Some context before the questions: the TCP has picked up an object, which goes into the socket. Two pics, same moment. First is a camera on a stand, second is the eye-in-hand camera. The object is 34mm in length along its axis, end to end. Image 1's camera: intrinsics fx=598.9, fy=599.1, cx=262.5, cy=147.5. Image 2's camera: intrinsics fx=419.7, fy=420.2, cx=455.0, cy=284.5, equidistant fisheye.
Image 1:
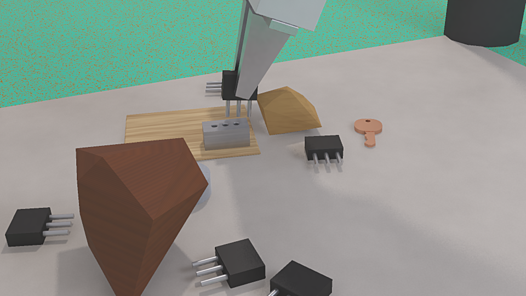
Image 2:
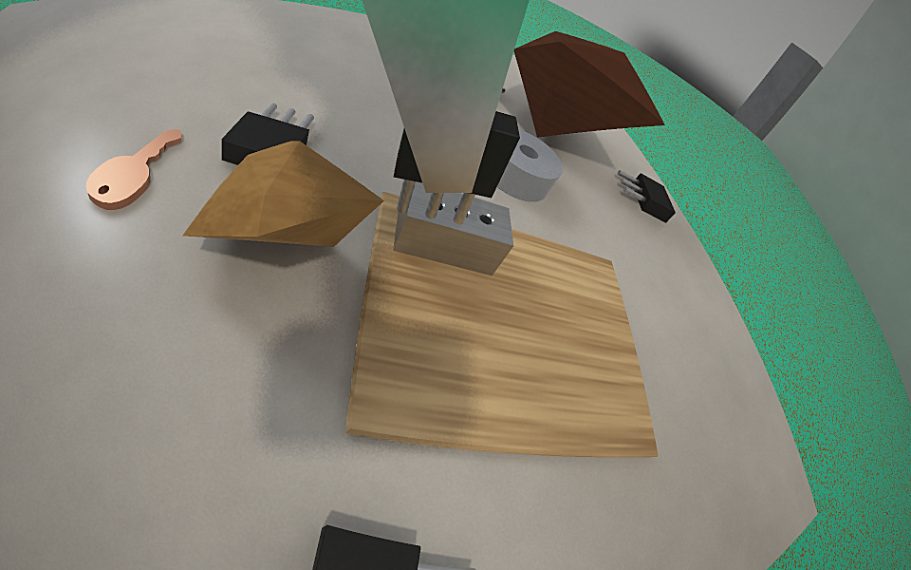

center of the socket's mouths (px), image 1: (225, 124)
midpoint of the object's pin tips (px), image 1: (238, 116)
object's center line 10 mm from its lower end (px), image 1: (238, 103)
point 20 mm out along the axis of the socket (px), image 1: (223, 99)
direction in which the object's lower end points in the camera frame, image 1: [-0.07, 0.90, 0.44]
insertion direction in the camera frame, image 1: [0.02, 0.87, 0.49]
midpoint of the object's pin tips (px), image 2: (430, 214)
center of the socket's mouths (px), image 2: (462, 211)
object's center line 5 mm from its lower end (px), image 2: (434, 201)
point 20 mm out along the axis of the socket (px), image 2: (490, 160)
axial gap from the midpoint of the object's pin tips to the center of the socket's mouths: 2.1 mm
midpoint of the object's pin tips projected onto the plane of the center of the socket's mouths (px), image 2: (428, 219)
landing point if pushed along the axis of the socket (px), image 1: (238, 118)
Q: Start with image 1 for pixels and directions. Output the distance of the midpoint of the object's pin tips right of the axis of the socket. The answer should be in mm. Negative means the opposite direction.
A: +9.6
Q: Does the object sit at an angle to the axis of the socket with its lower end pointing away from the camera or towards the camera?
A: towards
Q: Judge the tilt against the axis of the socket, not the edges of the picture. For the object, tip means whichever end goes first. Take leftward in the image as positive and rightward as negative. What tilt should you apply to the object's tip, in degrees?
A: -5°
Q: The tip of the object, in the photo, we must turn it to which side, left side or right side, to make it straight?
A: right
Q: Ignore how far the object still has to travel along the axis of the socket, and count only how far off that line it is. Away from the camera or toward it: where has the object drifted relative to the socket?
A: Away from it
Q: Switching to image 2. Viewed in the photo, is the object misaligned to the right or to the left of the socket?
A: Left
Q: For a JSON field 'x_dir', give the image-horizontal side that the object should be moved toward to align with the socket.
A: right
